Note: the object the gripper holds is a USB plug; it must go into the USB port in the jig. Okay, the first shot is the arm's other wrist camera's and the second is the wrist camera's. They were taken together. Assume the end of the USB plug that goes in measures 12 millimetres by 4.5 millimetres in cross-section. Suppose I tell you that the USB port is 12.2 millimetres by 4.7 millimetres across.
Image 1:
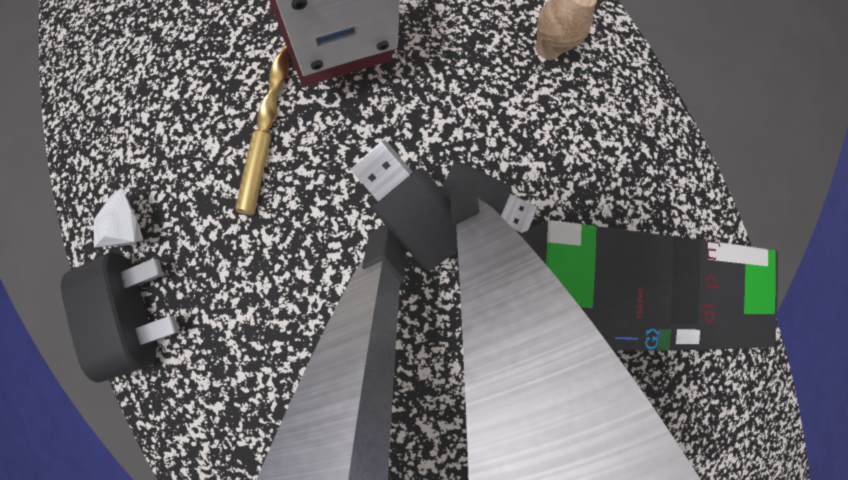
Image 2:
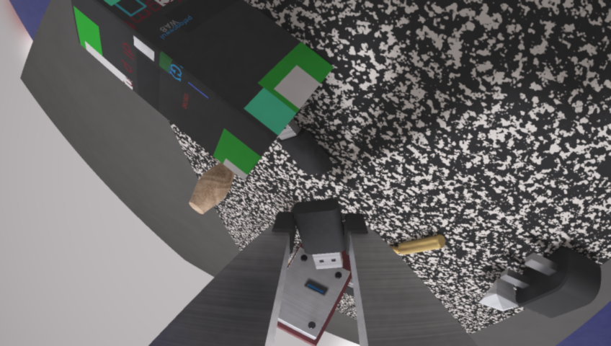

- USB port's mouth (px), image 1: (336, 36)
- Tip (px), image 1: (367, 154)
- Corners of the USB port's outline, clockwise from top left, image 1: (315, 38), (355, 26), (356, 35), (317, 46)
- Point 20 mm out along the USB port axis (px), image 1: (354, 90)
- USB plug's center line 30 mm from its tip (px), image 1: (437, 236)
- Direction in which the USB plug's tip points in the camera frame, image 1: [-0.64, -0.75, -0.17]
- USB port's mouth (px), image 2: (316, 287)
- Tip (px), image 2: (329, 264)
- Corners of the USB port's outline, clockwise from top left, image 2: (308, 278), (328, 288), (324, 295), (305, 285)
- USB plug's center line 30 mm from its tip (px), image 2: (318, 217)
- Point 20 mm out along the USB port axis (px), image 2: (319, 278)
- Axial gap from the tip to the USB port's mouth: 39 mm
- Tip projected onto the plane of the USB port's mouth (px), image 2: (321, 284)
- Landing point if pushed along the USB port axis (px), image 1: (331, 43)
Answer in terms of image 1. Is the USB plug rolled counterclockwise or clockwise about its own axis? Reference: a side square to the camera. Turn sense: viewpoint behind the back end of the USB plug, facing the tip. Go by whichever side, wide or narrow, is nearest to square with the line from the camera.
Counterclockwise
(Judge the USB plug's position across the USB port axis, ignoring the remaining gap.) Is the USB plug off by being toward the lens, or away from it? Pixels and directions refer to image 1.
Away from the lens, 3 mm.
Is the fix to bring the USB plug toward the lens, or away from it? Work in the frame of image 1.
Toward the lens, 3 mm.
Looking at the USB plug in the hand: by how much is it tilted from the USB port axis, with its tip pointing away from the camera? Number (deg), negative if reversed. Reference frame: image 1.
-14
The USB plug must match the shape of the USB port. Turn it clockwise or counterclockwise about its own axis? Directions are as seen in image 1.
Clockwise
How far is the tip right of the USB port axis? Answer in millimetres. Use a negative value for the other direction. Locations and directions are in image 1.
-2
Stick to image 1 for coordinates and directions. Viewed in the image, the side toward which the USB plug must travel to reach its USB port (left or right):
Right
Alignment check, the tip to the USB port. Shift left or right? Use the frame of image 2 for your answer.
Left
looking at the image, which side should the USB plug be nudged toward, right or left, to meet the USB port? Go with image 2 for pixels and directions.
left
